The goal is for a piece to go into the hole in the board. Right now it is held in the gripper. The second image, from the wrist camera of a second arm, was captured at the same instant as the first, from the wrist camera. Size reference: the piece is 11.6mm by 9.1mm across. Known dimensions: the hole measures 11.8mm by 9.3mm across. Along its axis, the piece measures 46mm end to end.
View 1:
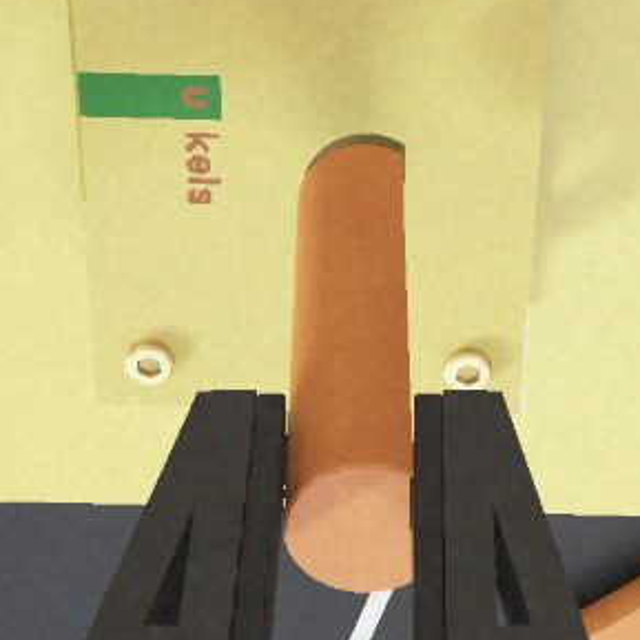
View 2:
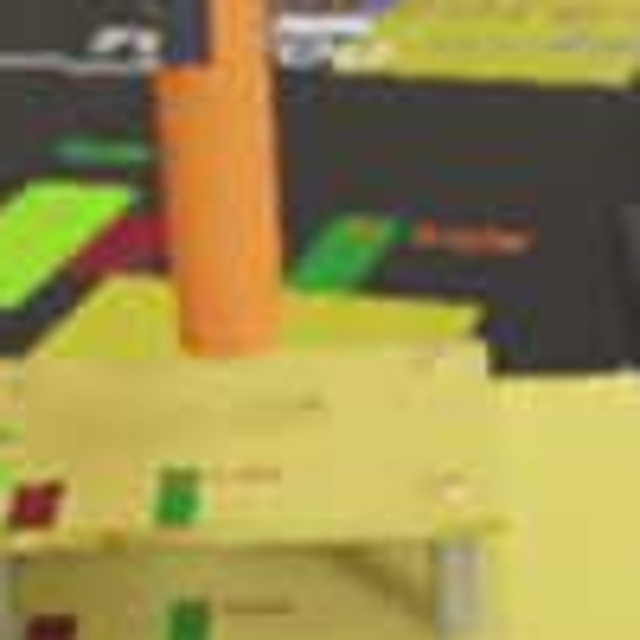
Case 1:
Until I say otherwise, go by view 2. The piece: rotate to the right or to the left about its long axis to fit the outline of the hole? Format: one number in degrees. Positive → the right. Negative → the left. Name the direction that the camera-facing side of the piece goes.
-2

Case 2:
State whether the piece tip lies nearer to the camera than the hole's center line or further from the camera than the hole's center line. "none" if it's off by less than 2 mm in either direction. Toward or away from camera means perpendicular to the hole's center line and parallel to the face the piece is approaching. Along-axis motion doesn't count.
none

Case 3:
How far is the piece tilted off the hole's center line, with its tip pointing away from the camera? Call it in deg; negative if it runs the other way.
-1

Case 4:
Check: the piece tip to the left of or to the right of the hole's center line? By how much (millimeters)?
Left, 3.9 mm

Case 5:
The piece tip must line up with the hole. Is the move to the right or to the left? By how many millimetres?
Right, 3.9 mm
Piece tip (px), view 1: (364, 202)
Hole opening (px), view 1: (367, 191)
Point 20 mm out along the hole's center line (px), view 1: (362, 310)
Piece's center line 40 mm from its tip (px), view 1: (366, 482)
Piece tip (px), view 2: (230, 340)
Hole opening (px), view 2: (270, 410)
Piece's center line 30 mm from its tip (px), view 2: (212, 79)
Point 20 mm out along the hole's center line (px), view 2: (259, 244)
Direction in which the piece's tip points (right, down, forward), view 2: [0.07, 0.93, 0.35]
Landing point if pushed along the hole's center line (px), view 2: (235, 411)
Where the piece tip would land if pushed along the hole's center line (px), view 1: (366, 153)

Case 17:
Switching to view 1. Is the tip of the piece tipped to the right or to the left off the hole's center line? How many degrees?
Left, 1°

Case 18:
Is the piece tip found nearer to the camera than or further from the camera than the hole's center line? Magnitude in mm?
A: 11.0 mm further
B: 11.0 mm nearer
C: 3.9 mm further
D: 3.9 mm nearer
D

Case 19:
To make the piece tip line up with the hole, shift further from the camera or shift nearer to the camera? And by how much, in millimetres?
Further, 3.9 mm
